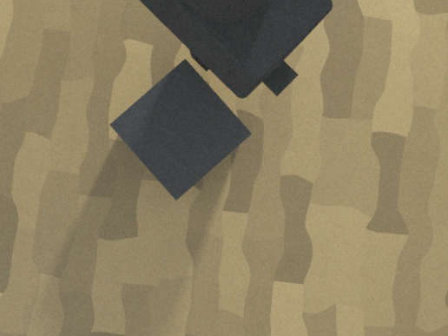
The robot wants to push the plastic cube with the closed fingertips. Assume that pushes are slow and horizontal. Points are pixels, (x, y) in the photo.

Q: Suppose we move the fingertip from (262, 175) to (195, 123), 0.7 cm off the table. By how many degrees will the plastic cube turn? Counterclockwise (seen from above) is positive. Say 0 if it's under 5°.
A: 19
